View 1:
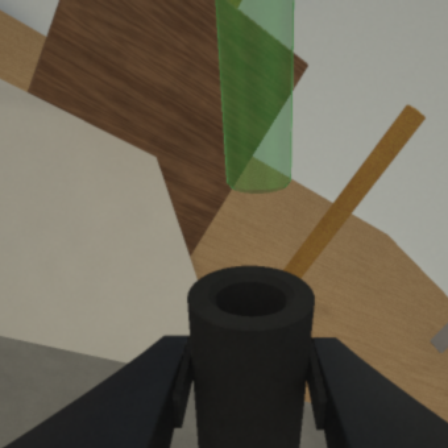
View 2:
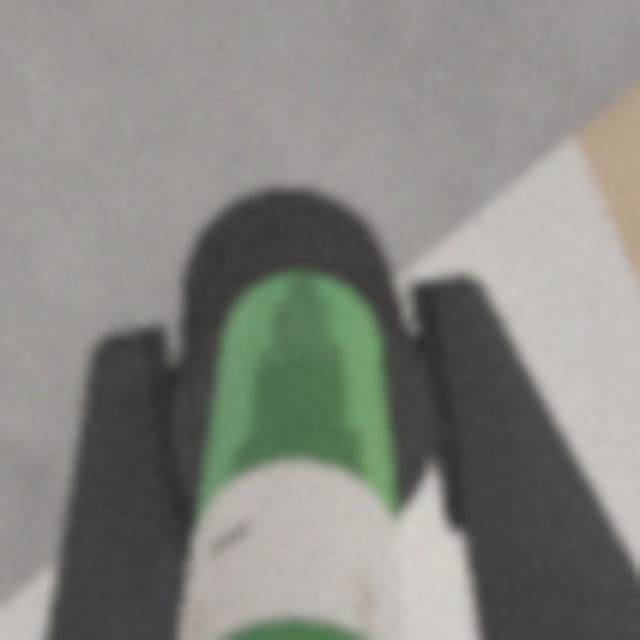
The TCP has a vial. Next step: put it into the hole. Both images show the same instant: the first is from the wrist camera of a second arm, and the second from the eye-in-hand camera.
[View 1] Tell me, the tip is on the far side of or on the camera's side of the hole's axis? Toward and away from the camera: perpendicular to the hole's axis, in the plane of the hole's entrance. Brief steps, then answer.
View 1: tip at [259, 184], hole at [251, 293]
View 2: tip at [301, 346], hole at [305, 434]
Let g be the gap along the axis, d the offset away from view 1's camera, and s the offset to the right in view 1
s ≈ 1.2 mm
In view 1 it looks 23.9 mm out along the axis: 0.87 g + 0.5 d = 23.9
In view 2 it looks -8.0 mm out along the axis: 0.31 g - 0.95 d - 0.04 s = -8.0
Solving: g = 19.1 mm, d = 14.6 mm
Final answer: Far side

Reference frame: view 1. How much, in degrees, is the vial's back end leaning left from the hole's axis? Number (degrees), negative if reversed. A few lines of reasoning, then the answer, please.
Tip at [259, 184]
30 mm back along its center line: [255, 20]
If it were straight, that would be at [262, 20]
The difference has a component of 7.4 px left
At about 5.46 px/mm, that's 7.4 / 5.46 = 1.4 mm
Its back end leans asin(1.4 / 30) = 3° that way, so its tip points right
Final answer: 3

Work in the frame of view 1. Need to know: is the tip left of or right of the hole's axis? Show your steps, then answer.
Tip at [259, 184], hole at [251, 293]
Gap along the axis ≈ 19.2 mm
Pushed straight in, it lands at [257, 263]
Its miss has a component of 5.4 px right
Scale that way ≈ 4.37 px/mm
Offset = 5.4 / 4.37 = 1.2 mm
Final answer: Right
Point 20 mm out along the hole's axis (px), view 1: [252, 202]
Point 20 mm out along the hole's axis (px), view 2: [313, 499]
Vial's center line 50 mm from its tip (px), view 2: [297, 552]
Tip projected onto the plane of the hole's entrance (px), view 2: [294, 295]
